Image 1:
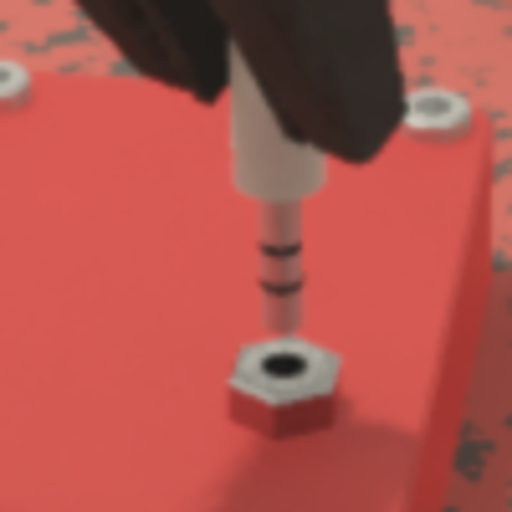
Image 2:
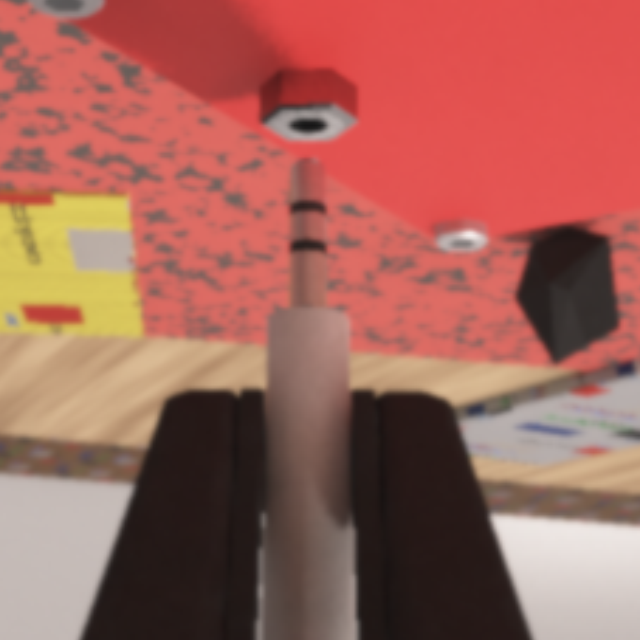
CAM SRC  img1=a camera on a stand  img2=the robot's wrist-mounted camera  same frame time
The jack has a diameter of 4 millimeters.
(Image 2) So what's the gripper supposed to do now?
It's lined up and straight, so push it straight in.
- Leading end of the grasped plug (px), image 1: (282, 328)
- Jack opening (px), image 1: (284, 365)
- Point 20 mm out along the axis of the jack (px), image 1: (280, 151)
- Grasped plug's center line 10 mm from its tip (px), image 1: (280, 221)
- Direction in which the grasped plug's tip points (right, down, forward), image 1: [0.01, 0.79, 0.61]
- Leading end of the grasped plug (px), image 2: (307, 162)
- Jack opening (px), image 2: (308, 125)
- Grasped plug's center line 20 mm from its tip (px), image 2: (307, 393)
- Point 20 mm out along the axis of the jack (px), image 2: (308, 346)
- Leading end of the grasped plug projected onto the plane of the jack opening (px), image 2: (307, 124)
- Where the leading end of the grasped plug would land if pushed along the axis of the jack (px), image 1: (283, 367)
